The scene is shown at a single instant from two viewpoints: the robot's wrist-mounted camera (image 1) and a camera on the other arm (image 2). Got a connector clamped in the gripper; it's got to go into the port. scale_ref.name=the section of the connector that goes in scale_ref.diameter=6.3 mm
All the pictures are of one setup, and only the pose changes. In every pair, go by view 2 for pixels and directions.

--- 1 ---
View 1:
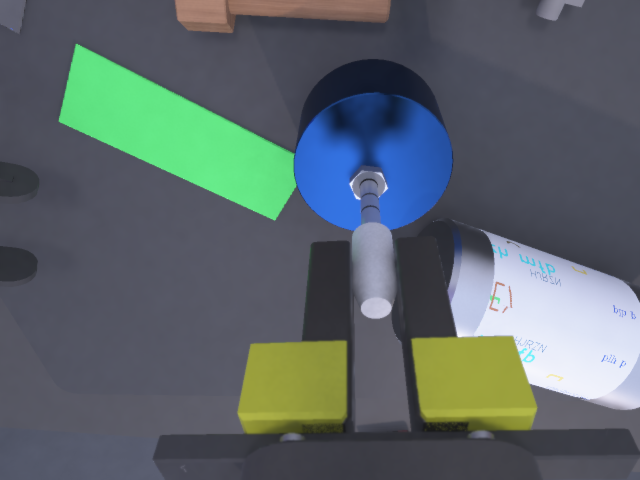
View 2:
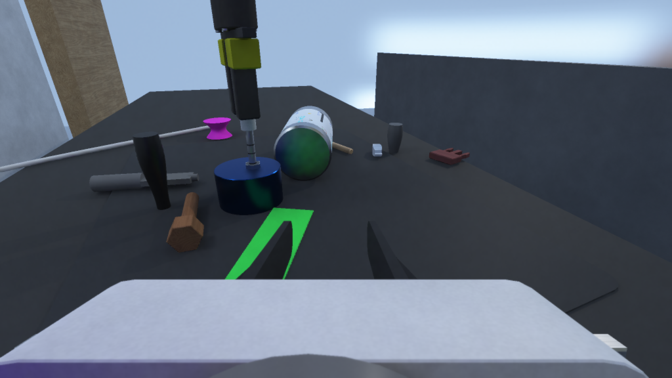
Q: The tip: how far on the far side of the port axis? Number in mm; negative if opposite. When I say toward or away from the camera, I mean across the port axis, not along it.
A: 0
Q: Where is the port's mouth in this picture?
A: [252, 163]
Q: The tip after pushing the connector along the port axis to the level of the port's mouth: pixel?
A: [252, 163]

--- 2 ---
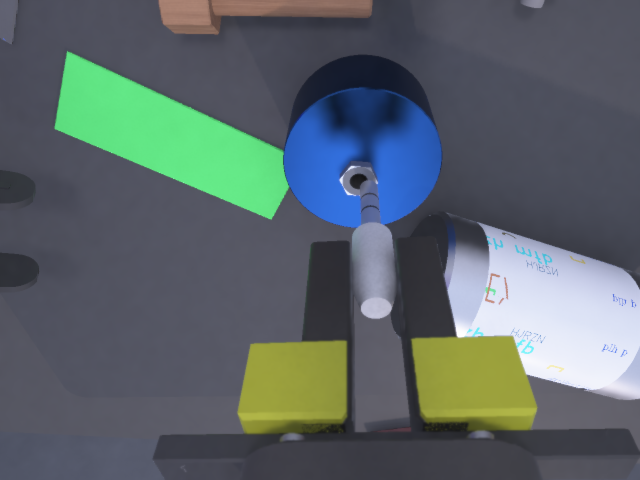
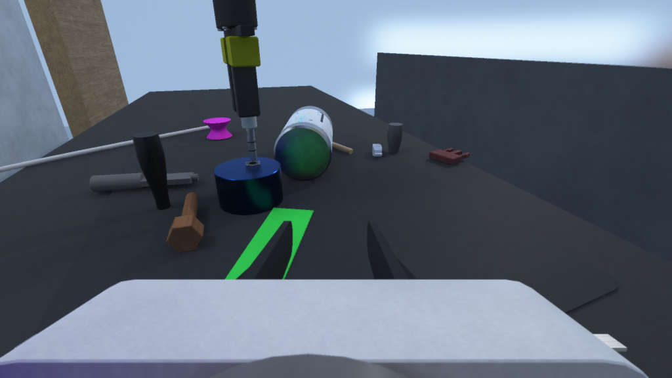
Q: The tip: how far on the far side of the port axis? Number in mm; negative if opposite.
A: 4
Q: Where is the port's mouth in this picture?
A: [252, 163]
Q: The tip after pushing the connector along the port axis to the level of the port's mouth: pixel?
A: [253, 161]

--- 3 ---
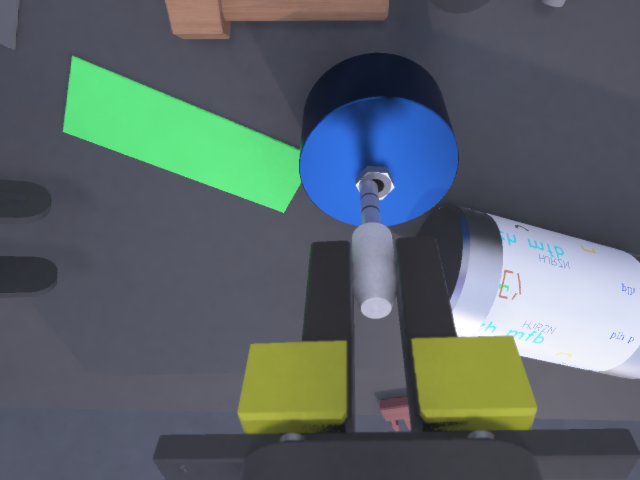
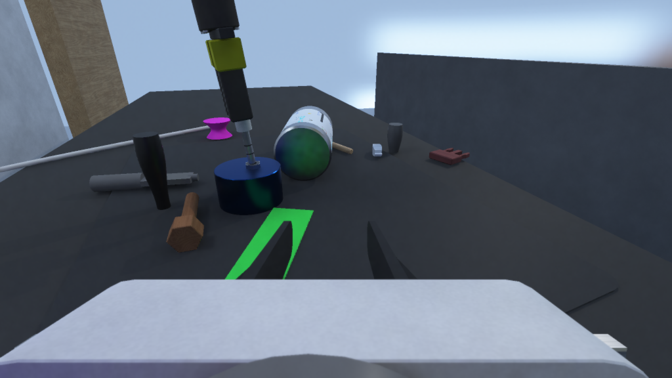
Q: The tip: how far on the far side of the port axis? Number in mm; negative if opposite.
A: -2
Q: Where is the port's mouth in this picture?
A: [252, 163]
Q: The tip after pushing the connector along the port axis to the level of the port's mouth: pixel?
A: [252, 164]

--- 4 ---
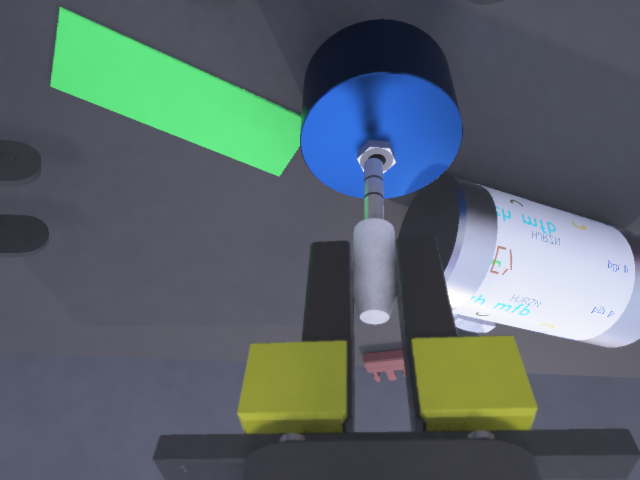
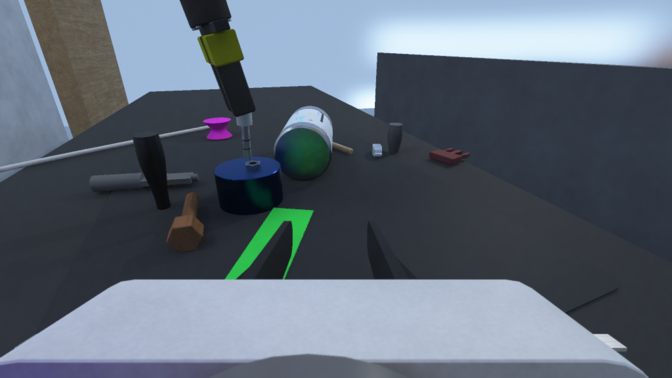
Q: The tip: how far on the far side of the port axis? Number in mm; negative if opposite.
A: -2
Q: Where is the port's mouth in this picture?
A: [252, 163]
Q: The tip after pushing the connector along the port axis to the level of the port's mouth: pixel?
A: [248, 164]

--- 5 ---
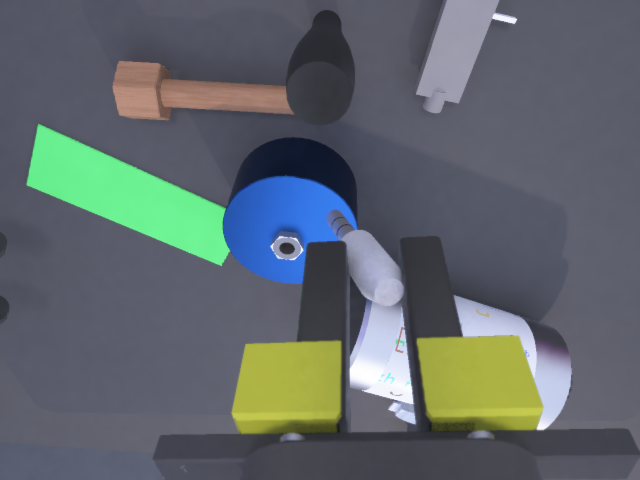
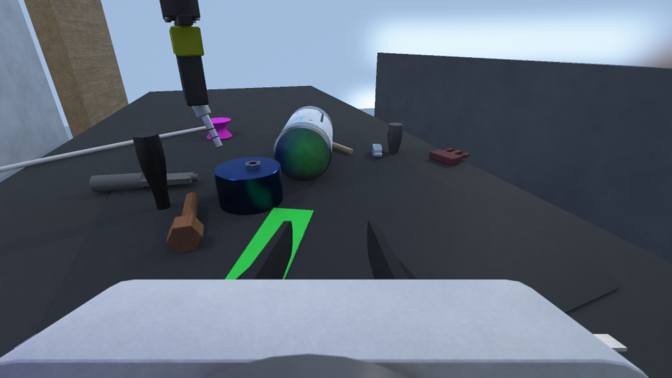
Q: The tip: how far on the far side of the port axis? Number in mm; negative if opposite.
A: 18
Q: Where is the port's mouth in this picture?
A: [252, 163]
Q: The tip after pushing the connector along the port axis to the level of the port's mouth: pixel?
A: [221, 159]

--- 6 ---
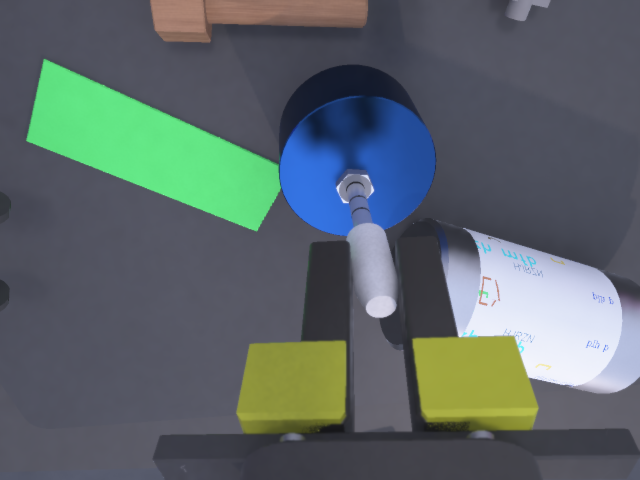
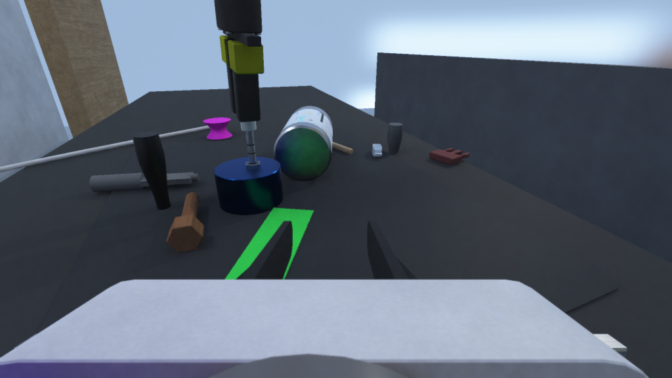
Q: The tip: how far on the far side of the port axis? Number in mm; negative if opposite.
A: 0
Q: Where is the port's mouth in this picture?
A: [252, 163]
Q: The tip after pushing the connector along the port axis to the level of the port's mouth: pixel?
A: [252, 163]
